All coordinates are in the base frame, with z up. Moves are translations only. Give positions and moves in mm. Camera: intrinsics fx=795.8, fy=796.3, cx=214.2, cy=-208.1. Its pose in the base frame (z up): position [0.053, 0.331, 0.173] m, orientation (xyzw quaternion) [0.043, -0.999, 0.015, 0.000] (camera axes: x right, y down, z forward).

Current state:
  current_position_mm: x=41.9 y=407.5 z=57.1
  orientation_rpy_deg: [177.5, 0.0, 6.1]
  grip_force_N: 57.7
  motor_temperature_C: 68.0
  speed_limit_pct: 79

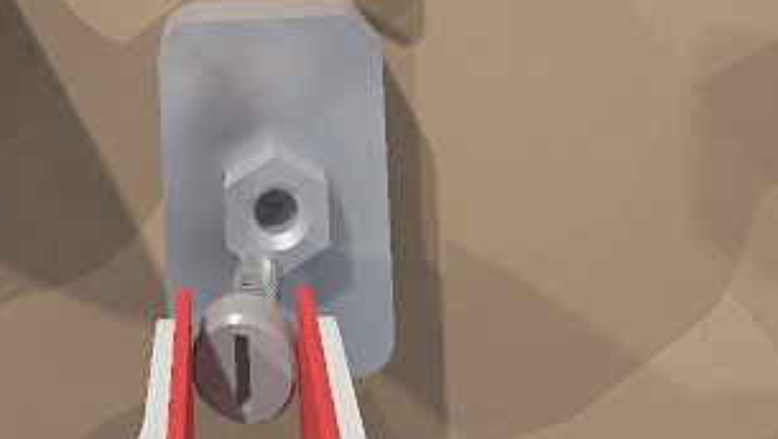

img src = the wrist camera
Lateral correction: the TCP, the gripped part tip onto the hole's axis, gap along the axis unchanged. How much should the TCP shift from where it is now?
x=-3.7 y=-2.9 z=0.0
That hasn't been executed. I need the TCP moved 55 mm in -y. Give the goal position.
x=41.9 y=352.5 z=57.1
